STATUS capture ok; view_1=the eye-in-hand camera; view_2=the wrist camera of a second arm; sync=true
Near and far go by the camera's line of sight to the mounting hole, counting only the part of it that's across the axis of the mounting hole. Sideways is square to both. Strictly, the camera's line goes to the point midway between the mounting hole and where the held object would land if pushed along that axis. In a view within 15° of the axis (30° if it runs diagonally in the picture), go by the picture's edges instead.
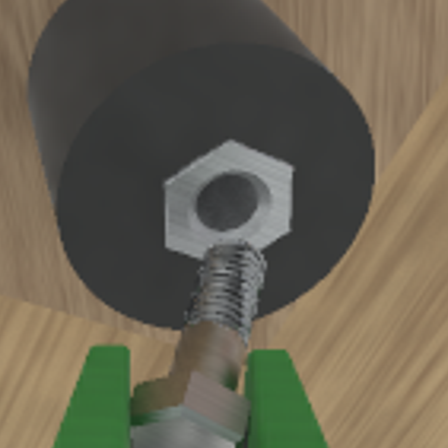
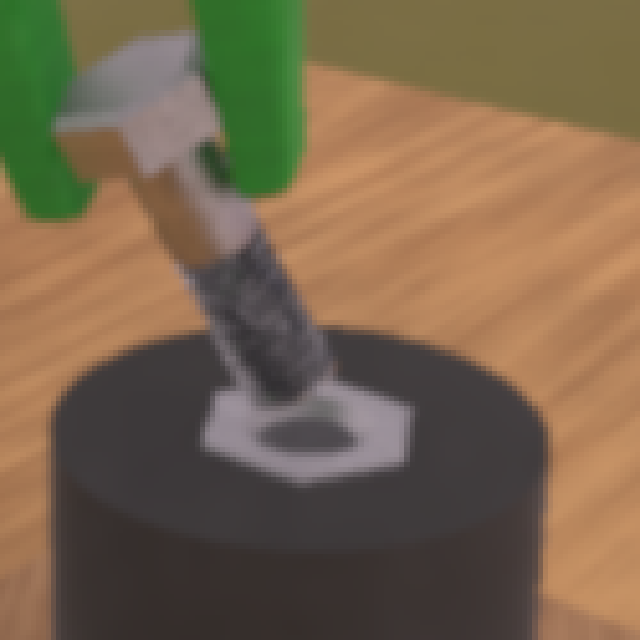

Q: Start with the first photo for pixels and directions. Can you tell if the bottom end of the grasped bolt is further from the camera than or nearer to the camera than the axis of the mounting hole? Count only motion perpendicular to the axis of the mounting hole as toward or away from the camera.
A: further

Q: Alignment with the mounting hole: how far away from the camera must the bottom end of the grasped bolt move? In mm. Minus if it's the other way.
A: -5

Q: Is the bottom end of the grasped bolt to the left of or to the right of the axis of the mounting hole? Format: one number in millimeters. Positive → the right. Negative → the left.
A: -4

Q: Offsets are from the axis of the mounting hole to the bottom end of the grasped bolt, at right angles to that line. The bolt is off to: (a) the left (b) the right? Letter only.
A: a
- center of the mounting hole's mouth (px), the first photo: (230, 208)
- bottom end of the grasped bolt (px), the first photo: (235, 261)
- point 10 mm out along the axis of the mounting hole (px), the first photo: (245, 235)
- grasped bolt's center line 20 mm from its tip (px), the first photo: (214, 336)
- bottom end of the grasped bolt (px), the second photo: (293, 382)
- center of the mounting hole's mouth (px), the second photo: (307, 424)
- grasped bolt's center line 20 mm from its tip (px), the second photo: (222, 253)
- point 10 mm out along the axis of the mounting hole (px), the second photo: (310, 353)
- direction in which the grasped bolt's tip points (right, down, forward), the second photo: [0.45, 0.81, 0.38]
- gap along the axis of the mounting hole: 9 mm
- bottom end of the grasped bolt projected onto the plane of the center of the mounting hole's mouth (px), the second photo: (291, 446)
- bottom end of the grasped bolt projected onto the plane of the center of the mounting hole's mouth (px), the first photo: (223, 236)

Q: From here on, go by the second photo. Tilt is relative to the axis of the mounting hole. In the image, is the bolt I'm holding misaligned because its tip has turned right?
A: Yes

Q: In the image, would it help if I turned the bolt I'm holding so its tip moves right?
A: No
